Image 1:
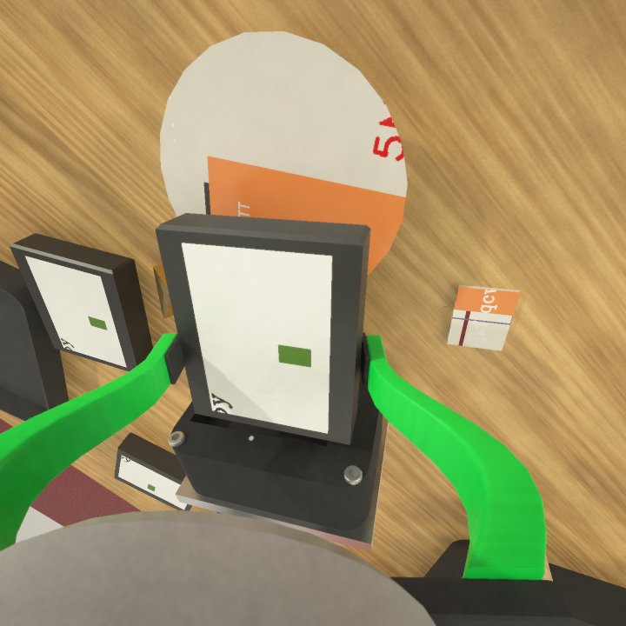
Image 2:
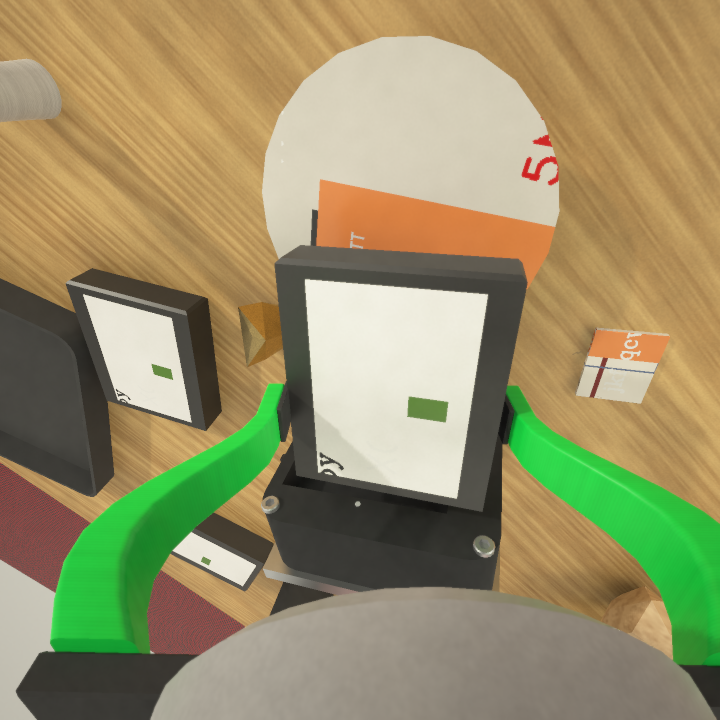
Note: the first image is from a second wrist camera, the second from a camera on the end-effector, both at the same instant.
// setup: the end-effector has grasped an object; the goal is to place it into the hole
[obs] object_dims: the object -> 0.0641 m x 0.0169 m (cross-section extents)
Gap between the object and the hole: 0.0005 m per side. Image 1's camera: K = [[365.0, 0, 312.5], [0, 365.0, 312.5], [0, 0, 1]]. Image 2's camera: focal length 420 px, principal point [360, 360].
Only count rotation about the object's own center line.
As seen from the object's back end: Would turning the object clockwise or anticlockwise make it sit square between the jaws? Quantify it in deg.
14° anticlockwise
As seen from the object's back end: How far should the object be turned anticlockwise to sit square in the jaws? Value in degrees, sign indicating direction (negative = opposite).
14
